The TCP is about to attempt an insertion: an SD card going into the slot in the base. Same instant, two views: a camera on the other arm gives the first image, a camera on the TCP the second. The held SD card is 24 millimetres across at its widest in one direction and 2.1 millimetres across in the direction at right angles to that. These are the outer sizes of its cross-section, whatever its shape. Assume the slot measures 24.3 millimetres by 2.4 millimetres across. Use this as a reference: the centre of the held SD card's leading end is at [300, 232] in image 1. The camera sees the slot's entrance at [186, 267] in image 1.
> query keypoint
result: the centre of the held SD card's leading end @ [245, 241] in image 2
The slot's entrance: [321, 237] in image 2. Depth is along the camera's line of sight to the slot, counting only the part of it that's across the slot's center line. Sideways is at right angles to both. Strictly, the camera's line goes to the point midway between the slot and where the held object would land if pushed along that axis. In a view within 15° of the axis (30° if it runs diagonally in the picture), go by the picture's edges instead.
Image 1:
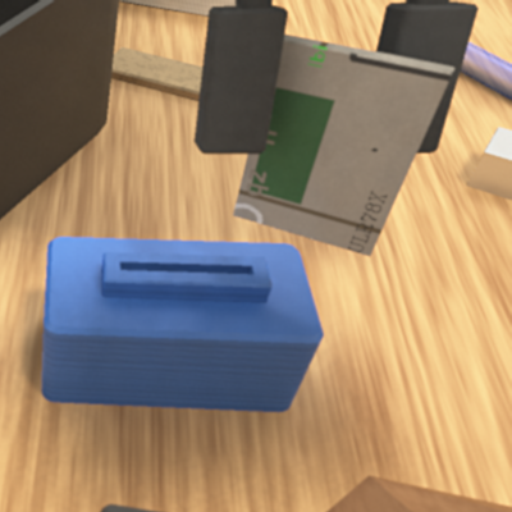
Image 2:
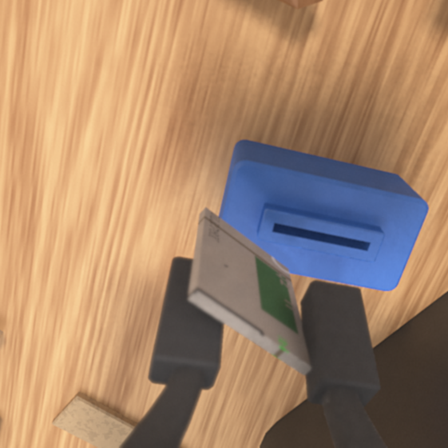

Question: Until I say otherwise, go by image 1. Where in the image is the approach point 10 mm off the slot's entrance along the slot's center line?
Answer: [196, 224]

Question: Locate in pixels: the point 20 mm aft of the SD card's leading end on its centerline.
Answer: [335, 129]

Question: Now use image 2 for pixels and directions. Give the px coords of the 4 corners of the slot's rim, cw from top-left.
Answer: [274, 222], [370, 242], [367, 251], [271, 231]

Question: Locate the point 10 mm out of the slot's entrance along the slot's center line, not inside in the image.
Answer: [329, 257]

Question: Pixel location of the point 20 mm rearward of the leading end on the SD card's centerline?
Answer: [249, 292]

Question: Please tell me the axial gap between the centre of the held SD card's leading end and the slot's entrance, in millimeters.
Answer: 8

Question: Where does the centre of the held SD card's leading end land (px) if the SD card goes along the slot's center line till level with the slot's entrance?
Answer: [245, 227]

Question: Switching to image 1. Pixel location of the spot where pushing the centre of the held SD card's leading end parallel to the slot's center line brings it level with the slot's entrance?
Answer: [288, 266]

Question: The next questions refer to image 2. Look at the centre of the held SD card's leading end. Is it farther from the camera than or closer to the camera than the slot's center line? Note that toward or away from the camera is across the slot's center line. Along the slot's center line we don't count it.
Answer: closer

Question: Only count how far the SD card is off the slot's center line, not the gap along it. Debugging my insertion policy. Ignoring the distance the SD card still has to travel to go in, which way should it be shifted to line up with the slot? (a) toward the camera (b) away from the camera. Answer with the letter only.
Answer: b

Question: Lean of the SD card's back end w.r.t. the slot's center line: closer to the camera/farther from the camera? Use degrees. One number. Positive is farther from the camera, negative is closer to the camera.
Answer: 1

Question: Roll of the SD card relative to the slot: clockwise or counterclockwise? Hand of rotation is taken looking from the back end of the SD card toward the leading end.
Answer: clockwise

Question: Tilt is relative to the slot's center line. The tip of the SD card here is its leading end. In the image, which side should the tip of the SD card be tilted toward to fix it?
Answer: Right

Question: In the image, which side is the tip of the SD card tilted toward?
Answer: Left

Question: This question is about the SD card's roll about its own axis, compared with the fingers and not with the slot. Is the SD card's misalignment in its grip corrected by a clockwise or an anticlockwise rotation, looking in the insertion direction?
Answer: Anticlockwise
